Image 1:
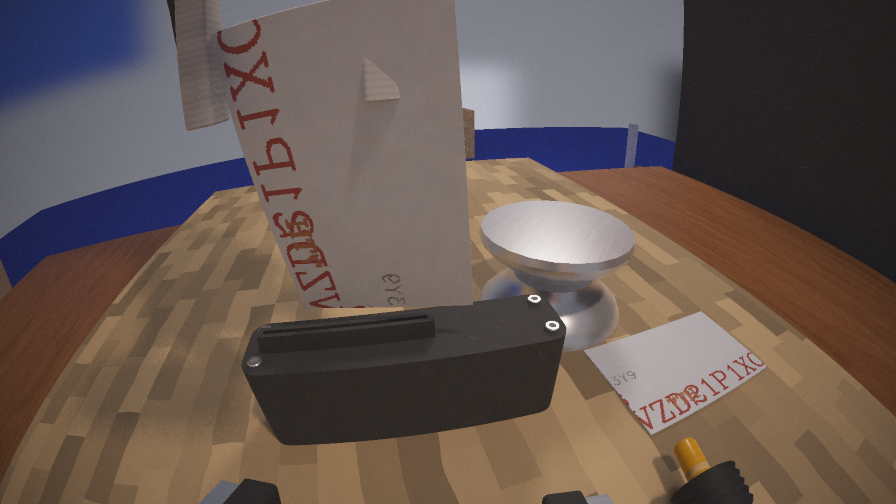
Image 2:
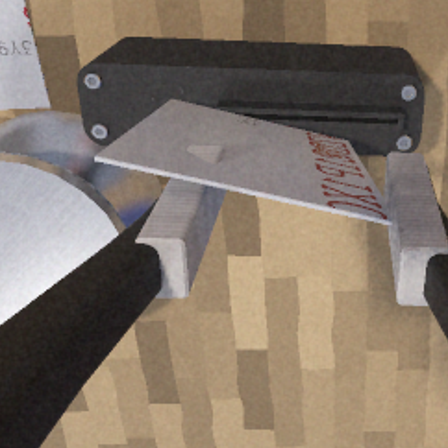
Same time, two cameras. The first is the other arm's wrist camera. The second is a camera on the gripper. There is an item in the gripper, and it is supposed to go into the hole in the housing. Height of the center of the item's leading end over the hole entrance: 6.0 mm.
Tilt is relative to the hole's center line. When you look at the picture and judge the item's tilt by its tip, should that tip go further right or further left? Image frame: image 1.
The tip should go further left.
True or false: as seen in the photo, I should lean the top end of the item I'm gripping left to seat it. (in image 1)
False
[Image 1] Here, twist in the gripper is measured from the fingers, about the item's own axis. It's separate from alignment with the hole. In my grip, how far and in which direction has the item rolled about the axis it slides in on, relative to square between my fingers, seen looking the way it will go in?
12° clockwise
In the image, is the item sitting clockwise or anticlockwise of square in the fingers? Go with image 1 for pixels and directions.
clockwise
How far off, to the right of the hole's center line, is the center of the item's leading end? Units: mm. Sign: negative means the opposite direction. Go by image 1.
14.2
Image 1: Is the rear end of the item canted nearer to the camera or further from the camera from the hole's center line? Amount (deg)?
nearer, 11 degrees
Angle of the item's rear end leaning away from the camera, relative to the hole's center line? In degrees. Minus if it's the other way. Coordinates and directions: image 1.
-11
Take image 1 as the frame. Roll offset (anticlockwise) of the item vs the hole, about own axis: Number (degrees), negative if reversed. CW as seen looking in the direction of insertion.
-13
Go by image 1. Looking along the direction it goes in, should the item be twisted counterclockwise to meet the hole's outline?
Yes.
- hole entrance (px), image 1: (342, 325)
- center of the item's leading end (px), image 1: (385, 306)
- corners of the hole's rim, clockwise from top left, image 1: (265, 330), (425, 315), (426, 318), (264, 334)
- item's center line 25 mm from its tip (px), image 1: (368, 242)
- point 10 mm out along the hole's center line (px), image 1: (337, 299)
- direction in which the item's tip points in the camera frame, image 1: [0.08, 0.78, 0.63]
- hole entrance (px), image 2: (310, 118)
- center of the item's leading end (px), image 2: (261, 121)
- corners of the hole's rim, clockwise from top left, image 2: (223, 112), (396, 119), (395, 124), (223, 117)
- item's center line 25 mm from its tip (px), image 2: (259, 135)
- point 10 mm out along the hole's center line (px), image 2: (308, 129)
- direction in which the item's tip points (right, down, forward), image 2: [-0.10, -0.27, 0.96]
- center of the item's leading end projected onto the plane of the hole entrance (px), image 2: (263, 115)
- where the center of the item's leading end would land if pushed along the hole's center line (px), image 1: (387, 322)
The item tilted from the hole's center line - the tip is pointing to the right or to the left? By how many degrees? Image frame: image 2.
left, 3 degrees
